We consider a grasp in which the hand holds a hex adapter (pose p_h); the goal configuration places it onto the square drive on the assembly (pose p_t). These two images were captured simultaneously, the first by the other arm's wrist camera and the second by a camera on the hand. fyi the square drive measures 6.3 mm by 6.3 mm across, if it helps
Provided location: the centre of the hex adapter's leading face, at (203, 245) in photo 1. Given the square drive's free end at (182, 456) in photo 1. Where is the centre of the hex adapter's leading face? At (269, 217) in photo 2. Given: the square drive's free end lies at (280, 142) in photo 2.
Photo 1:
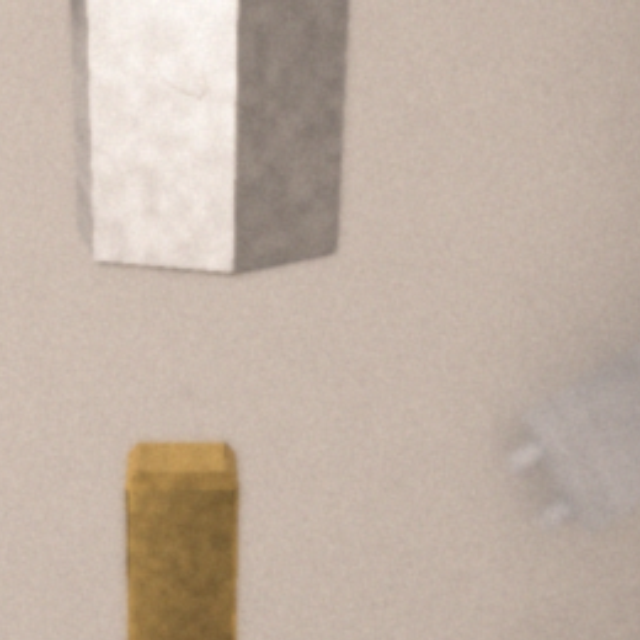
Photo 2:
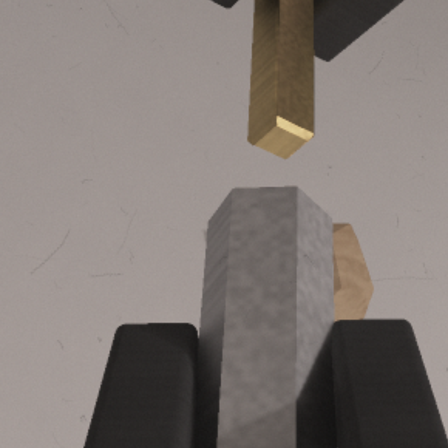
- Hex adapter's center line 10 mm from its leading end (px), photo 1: (205, 46)
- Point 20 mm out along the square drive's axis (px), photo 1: (182, 86)
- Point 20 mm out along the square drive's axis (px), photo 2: (277, 279)
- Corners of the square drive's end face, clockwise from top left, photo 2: (251, 145), (275, 123), (310, 140), (285, 161)
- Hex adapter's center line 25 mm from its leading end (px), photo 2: (263, 419)
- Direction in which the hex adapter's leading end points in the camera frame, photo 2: [0.04, -0.79, 0.61]
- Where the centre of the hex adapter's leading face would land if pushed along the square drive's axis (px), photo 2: (272, 140)
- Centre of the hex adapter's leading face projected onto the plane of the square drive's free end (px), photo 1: (202, 455)

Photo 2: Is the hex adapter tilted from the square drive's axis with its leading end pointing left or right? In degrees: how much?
0°

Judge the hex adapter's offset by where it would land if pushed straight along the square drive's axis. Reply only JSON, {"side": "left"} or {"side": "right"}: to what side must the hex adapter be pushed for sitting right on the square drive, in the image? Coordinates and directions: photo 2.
{"side": "right"}

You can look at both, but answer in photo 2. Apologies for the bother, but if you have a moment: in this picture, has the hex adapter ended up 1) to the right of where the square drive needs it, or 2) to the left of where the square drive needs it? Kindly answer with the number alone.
2

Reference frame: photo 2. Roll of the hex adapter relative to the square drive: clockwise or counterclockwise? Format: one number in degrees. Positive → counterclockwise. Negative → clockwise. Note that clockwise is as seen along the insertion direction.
10

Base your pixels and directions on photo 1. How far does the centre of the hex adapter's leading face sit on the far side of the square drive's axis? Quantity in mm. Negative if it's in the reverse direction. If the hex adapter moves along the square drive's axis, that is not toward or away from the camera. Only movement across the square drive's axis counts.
0.2

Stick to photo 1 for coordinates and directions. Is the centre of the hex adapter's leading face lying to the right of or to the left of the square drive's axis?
Right
